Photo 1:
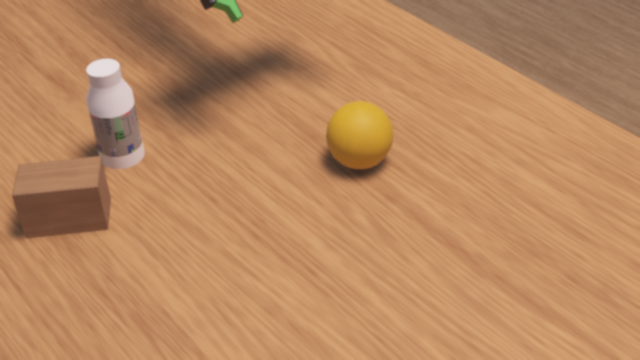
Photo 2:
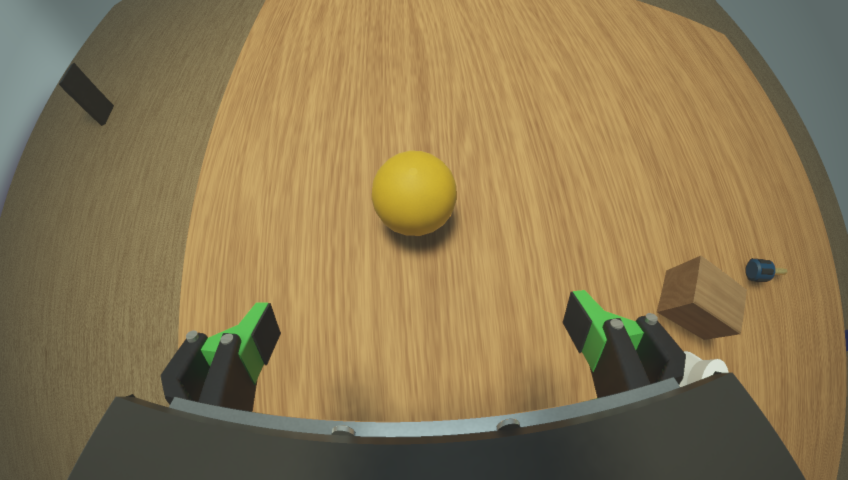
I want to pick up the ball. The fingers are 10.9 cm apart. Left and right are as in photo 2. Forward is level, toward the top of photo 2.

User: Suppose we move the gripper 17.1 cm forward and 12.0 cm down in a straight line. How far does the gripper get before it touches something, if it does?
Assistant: About 17.3 cm
